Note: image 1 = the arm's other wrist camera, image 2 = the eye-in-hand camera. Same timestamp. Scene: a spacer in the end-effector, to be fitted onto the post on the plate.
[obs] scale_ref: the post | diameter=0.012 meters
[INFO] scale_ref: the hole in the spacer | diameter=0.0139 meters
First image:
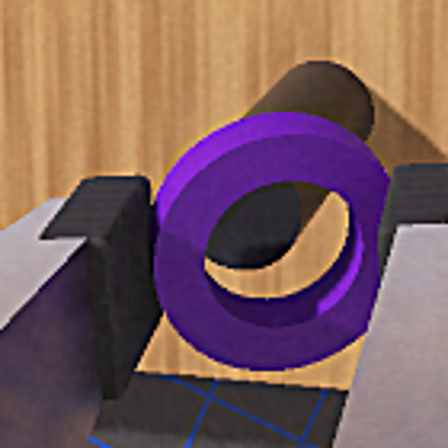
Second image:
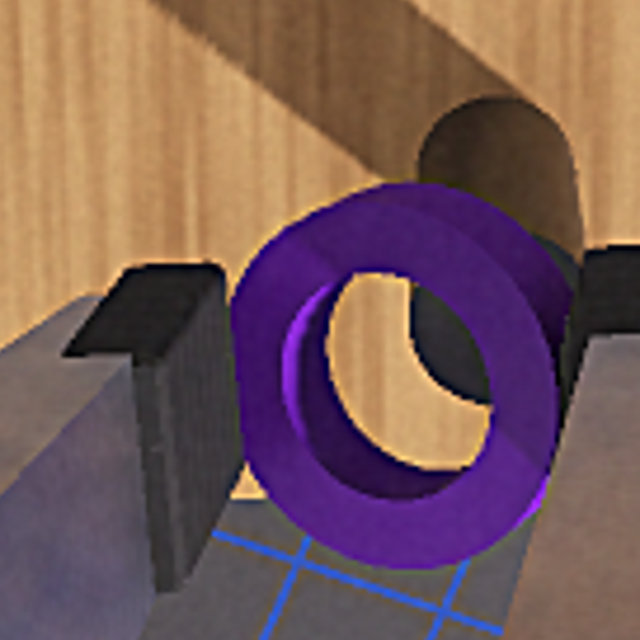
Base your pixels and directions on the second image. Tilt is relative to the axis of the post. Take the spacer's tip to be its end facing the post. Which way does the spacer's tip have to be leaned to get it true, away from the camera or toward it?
Toward

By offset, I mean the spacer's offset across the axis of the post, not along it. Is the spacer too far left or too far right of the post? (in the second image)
left

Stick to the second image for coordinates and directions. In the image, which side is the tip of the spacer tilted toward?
Right
